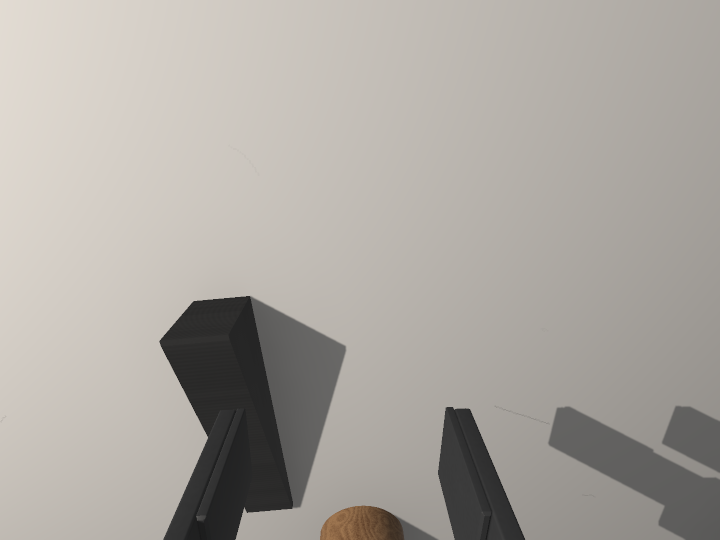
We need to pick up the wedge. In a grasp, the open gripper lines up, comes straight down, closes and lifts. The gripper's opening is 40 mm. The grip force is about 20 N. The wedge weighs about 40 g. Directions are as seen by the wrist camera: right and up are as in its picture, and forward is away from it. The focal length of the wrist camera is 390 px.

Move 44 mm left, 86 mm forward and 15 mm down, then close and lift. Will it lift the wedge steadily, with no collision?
Yes

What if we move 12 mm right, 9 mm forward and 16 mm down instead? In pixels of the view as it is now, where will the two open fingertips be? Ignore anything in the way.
(312, 493) and (485, 490)

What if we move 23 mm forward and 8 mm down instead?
(274, 433) and (423, 432)

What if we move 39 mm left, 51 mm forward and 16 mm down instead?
(178, 421) and (297, 420)

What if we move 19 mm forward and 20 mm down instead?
(270, 489) and (426, 487)

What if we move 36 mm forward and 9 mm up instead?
(283, 358) and (416, 358)

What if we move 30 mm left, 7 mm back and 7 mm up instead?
(81, 424) and (294, 423)
